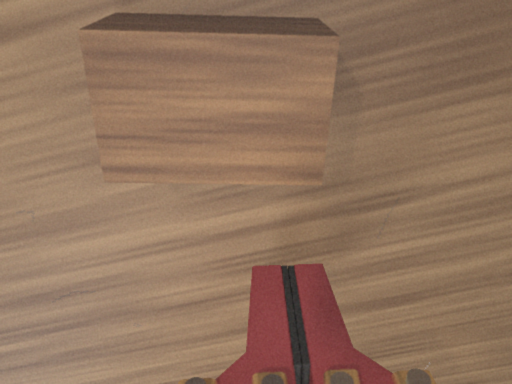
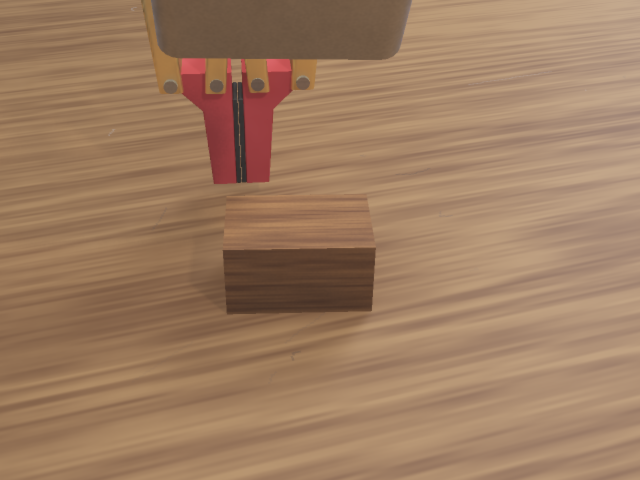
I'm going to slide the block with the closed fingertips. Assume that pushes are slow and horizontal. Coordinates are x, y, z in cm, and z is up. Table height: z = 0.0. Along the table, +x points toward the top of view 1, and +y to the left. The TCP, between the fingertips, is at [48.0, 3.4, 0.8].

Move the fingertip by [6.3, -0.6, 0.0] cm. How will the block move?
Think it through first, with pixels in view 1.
The push goes from [287, 283] to [326, 58].
In view 1, it goes mostly up.
The center of mass is at [216, 96]. Projected to the push's height, it's at [217, 90].
The push's line passes right of the center of mass.
Pushing up, right of the center of mass, turns it counterclockwise.
Answer: It slides, and turns counterclockwise by about 50° (seen from above).
